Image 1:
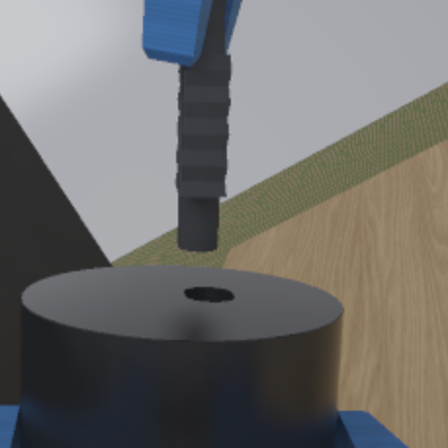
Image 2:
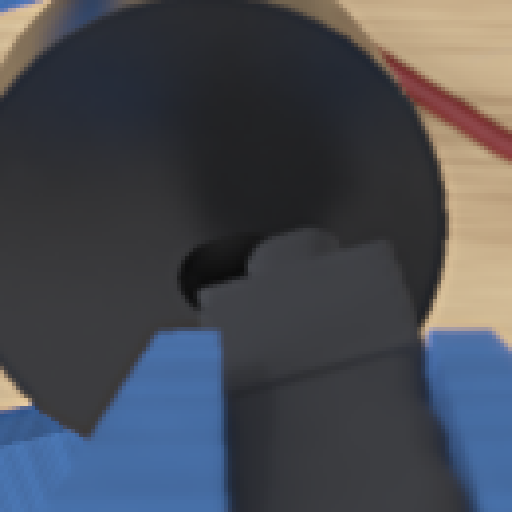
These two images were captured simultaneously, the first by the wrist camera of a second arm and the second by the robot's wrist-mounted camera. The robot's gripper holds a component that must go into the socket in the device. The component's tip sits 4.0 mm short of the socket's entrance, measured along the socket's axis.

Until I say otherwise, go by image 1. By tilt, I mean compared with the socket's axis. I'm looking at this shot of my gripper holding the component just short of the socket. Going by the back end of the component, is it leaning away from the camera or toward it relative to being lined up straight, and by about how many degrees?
Toward the camera, 2°
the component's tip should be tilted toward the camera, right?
yes
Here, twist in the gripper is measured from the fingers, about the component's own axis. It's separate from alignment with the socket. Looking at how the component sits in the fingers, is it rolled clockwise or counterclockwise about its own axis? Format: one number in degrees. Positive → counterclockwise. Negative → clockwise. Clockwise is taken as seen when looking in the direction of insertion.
15
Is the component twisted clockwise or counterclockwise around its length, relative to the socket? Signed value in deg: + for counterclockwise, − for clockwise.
-2
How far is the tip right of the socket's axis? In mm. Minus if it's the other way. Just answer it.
-1
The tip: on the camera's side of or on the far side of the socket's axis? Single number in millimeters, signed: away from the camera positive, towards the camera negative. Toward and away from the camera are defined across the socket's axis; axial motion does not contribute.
4
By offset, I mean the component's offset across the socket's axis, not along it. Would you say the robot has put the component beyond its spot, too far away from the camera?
Yes
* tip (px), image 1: [197, 246]
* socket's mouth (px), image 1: [209, 294]
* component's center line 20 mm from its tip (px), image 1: [204, 45]
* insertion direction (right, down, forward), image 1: [-0.02, 0.99, 0.15]
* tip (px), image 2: [296, 262]
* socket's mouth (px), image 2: [230, 273]
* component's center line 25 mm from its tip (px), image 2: [334, 469]
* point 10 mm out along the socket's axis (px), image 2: [240, 338]
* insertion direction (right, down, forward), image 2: [-0.05, -0.19, 0.98]
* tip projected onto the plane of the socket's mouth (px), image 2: [290, 239]
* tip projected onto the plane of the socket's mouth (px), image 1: [195, 284]
